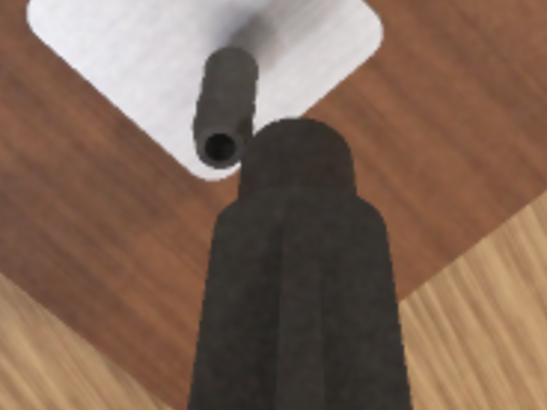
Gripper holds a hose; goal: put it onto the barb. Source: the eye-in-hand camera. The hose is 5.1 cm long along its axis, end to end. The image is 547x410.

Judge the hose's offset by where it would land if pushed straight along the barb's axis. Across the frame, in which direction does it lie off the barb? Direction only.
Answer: right
